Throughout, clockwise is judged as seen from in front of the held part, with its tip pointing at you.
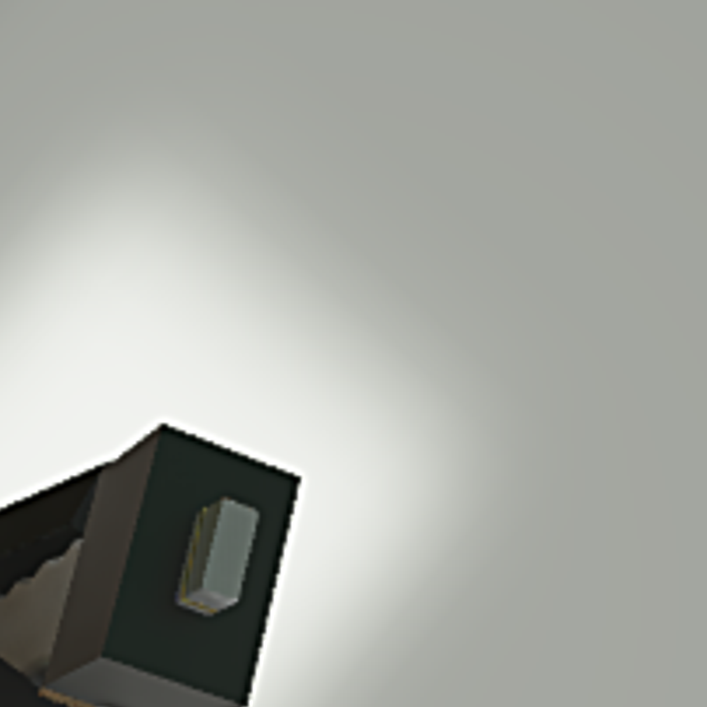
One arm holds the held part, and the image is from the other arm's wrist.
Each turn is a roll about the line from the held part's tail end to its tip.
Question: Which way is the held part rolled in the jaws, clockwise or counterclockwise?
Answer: Counterclockwise
